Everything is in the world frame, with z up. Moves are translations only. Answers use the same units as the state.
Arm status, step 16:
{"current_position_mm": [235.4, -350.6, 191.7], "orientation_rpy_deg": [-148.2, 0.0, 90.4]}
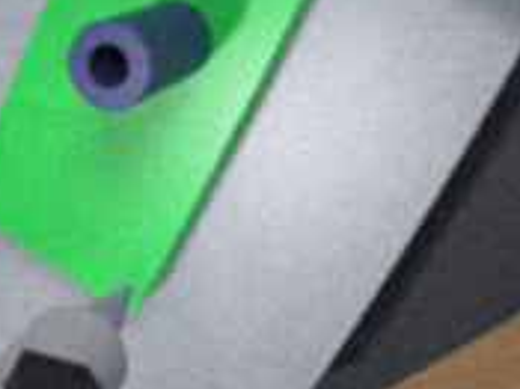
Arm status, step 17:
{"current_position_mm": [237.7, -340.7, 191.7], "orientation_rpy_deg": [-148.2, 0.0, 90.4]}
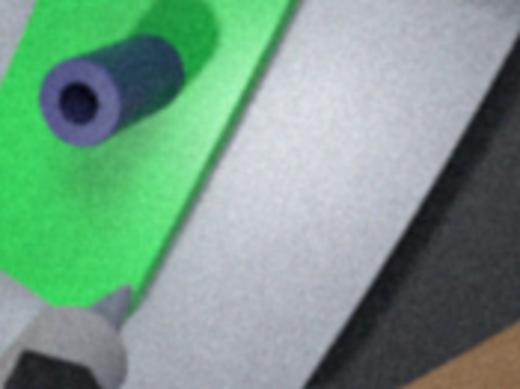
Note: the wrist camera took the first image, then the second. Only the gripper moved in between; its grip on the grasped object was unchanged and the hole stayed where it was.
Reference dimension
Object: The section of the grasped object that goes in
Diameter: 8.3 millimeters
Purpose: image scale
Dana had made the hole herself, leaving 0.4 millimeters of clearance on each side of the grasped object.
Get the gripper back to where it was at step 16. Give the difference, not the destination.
[-2.3, -9.9, 0.0]
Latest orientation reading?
[-148.2, 0.0, 90.4]
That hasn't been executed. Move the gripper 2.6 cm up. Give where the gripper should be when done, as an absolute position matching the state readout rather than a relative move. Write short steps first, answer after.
Now at [237.7, -340.7, 191.7]
Move by [0.0, 0.0, 26.0]
x: 237.7 + 0.0 = 237.7
y: -340.7 + 0.0 = -340.7
z: 191.7 + 26.0 = 217.7
Answer: [237.7, -340.7, 217.7]
